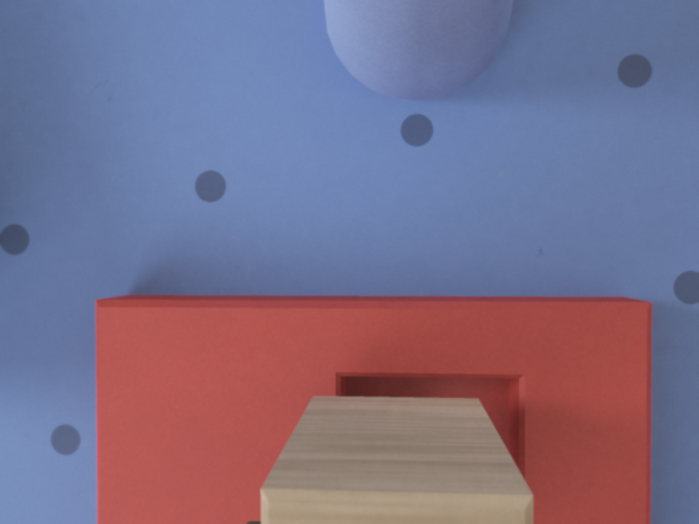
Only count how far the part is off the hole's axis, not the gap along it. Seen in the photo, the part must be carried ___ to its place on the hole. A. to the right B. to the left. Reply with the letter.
A
